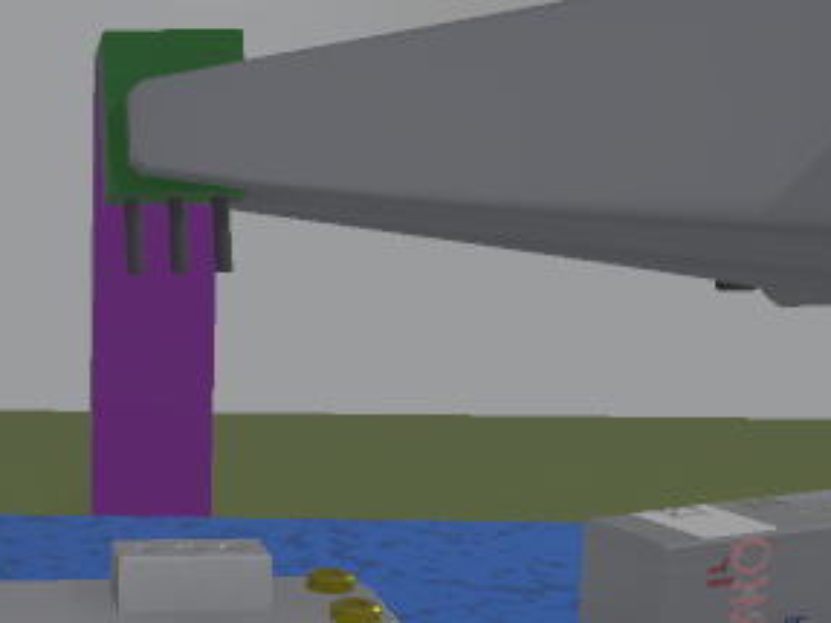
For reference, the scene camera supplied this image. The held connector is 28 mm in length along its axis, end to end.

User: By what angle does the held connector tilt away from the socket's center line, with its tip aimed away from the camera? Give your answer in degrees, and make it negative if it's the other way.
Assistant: -18
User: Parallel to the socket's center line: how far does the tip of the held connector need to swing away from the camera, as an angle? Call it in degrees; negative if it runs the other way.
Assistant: 18
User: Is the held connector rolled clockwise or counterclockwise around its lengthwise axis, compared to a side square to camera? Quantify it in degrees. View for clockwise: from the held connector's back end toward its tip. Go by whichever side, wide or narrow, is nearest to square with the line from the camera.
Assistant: 9 degrees counterclockwise
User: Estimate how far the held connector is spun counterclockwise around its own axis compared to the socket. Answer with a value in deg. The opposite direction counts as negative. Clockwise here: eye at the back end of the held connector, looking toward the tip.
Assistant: 0
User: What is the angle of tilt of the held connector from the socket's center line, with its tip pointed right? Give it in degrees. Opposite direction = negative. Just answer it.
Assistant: 4
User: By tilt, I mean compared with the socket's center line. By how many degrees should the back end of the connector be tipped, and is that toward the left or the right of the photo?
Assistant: 4°, toward the right.
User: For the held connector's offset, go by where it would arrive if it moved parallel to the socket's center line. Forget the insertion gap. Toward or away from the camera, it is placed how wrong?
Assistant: Too much toward the camera
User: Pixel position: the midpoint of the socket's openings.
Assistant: (190, 547)
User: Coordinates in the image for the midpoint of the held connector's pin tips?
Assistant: (180, 272)
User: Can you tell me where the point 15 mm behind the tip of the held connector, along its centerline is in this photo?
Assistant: (173, 144)
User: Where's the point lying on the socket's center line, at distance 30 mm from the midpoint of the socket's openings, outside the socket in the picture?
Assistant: (195, 303)
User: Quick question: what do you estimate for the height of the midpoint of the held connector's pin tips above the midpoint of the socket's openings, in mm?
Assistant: 34.8
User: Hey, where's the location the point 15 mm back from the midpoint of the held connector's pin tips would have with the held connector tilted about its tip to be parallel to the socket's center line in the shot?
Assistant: (182, 140)
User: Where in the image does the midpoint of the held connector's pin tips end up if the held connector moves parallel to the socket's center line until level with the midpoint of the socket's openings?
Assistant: (174, 565)
